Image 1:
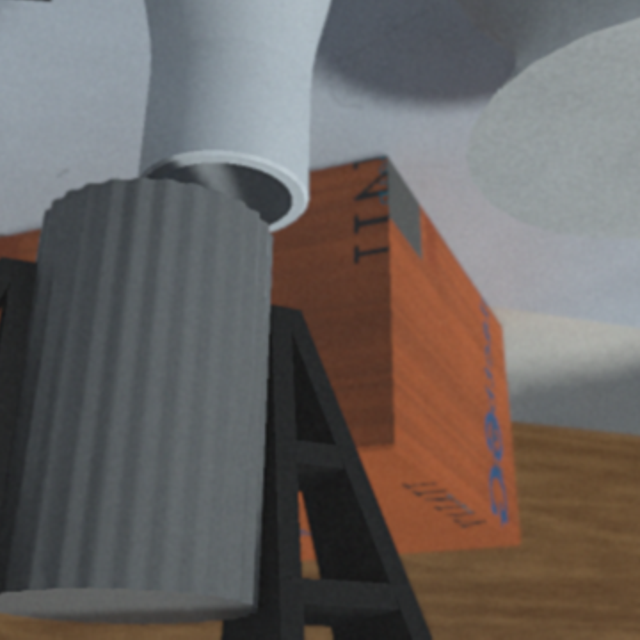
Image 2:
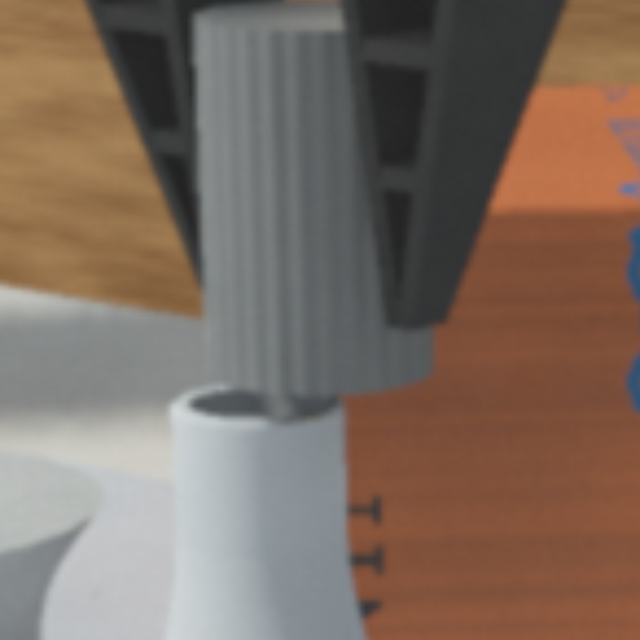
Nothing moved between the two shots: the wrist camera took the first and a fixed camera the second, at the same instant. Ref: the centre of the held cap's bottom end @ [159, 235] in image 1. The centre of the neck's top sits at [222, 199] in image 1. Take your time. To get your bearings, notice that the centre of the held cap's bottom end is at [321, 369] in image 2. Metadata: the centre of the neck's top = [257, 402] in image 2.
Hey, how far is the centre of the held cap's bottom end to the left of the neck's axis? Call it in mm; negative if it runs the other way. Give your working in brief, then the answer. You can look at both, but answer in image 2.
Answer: Leading end at [321, 369], neck at [257, 402]
Gap along the axis ≈ 3.1 mm
Pushed straight on, it lands at [322, 403]
Its miss has a component of 64.1 px right
Scale that way ≈ 11.24 px/mm
Offset = 64.1 / 11.24 = 5.7 mm
Final answer: -5.7
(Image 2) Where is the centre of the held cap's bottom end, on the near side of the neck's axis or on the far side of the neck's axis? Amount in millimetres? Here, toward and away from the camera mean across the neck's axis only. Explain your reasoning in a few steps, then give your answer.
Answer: Image 2: leading end at [321, 369], neck at [257, 402]
Image 1: leading end at [159, 235], neck at [222, 199]
Let g be the gap along the axis, d the offset away from image 2's camera, and s the offset to the right in image 2
s ≈ 5.7 mm
In image 2 it looks 2.8 mm out along the axis: 0.97 g + 0.23 d = 2.8
In image 1 it looks -5.4 mm across the axis (right is positive): 0.48 d - 0.88 s = -5.4
Solving: g = 3.1 mm, d = -0.8 mm
Final answer: Near side, 0.8 mm
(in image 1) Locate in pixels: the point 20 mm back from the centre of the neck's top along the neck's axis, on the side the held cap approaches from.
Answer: [207, 415]
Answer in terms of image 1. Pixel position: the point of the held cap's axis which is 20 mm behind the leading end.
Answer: [136, 458]
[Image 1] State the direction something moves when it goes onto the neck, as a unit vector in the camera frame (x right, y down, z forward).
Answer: [0.00, -0.87, 0.49]
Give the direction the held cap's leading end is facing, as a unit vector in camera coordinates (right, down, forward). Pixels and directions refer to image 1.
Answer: [0.00, -0.87, 0.49]
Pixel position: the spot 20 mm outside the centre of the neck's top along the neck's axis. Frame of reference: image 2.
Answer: [251, 179]
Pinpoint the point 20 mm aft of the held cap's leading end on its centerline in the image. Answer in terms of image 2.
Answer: [315, 144]
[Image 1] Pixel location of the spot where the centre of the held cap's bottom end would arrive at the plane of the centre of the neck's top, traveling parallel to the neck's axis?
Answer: [162, 206]
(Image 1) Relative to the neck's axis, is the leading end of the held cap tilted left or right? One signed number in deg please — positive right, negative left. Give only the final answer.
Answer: 0
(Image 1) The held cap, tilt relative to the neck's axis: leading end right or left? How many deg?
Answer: 0°
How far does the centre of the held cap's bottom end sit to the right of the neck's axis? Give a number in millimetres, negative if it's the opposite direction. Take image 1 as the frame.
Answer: -5.3
